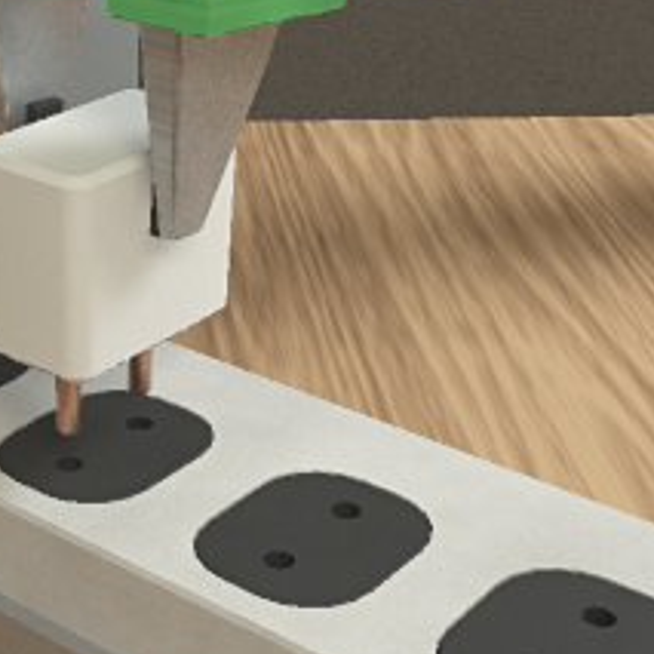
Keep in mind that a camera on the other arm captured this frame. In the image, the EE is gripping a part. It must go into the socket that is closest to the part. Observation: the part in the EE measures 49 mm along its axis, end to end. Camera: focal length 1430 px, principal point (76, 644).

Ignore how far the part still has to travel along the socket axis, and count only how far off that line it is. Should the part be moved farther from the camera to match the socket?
No
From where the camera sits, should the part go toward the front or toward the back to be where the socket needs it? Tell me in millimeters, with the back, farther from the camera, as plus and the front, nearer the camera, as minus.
-2.6 mm
